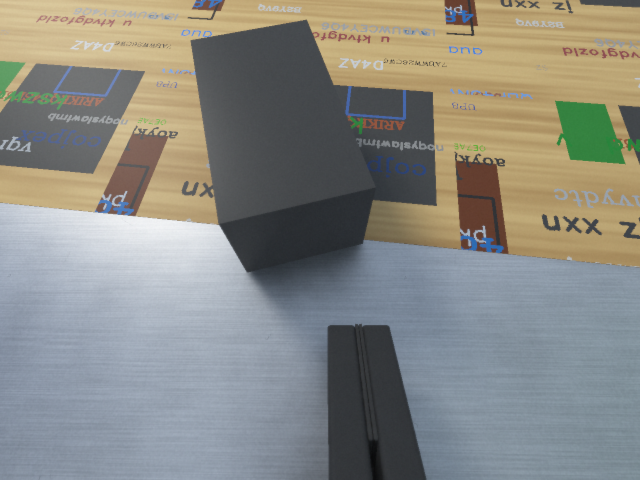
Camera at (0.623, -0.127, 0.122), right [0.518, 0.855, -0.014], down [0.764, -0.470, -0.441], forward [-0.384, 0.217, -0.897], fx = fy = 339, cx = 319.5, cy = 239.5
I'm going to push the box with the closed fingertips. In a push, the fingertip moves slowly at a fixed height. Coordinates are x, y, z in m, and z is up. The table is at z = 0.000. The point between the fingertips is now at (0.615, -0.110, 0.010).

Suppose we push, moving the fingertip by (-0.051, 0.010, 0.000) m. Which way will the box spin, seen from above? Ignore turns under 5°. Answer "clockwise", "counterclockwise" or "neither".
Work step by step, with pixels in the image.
The push goes from (356, 352) to (303, 218).
In the image, it goes mostly up.
The center of mass is at (277, 143). Projected to the push's height, it's at (280, 159).
The push's line passes through the center of mass.
Pushing up, through the center of mass, slides it with almost no turn.
Answer: neither

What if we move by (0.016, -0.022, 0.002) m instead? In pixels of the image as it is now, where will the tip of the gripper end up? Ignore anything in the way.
(321, 444)

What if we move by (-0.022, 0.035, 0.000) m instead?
(402, 246)
